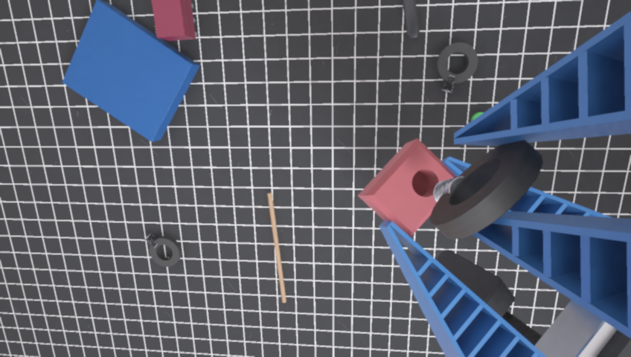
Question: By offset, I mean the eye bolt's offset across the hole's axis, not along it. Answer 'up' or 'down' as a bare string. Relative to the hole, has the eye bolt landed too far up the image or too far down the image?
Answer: down
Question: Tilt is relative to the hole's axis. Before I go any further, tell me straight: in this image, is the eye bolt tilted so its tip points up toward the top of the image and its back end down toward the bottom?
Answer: No
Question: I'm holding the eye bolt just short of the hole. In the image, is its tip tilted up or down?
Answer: Down
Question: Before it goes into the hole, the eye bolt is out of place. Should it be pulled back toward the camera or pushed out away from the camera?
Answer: Pulled back
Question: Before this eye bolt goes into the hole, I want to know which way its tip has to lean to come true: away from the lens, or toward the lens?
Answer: Toward the lens
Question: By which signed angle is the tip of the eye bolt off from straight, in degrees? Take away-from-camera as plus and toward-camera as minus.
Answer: +2°
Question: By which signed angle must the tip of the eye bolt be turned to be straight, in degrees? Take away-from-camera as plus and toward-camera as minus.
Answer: -2°
